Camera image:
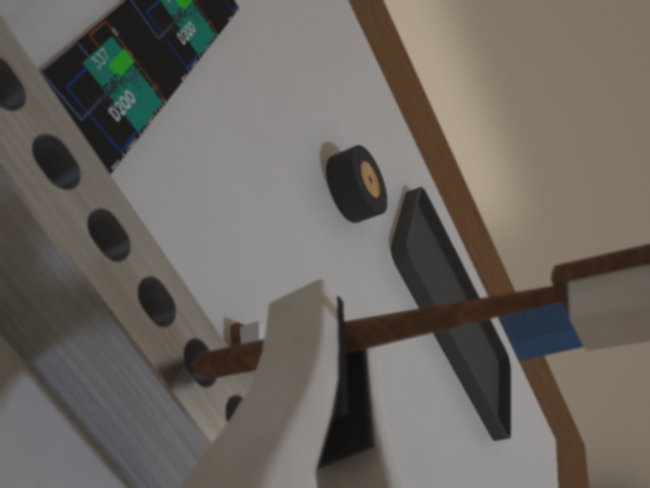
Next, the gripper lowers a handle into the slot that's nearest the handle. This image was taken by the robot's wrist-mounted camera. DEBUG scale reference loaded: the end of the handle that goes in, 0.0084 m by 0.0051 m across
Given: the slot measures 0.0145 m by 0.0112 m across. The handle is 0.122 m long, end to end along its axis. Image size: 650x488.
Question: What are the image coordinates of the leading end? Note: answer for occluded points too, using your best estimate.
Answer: (197, 367)

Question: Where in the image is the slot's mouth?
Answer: (201, 362)

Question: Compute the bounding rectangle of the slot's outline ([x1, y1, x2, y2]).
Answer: [183, 338, 217, 387]

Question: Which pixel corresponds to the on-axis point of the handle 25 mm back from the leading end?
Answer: (269, 352)

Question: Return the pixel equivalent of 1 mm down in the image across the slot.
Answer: 3.7

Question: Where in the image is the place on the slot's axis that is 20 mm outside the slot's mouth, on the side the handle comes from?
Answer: (259, 346)

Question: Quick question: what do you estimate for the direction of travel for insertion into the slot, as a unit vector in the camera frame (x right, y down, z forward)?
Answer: [-0.85, 0.30, 0.44]

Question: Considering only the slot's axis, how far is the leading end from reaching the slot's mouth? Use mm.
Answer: 0 mm

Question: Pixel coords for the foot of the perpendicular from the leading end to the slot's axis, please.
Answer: (201, 362)

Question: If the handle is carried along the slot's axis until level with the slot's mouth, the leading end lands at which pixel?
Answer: (197, 368)

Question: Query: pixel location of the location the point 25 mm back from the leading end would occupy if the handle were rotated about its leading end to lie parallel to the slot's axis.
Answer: (273, 346)

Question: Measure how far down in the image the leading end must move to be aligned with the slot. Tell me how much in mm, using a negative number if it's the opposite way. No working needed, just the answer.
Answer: -1

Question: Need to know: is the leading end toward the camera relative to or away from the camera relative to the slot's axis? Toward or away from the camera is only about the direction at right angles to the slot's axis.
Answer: toward

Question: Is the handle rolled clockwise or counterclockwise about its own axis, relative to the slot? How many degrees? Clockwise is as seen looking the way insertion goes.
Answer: 12° counterclockwise

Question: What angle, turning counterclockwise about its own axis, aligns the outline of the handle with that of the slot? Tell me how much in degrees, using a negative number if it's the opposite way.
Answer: -12

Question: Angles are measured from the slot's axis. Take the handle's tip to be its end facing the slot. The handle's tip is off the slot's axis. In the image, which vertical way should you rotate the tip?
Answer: Down

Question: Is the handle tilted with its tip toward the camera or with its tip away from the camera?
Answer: It's tilted 5° with its tip away from the camera.

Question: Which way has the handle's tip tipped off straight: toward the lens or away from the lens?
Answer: Away from the lens, by 5°.
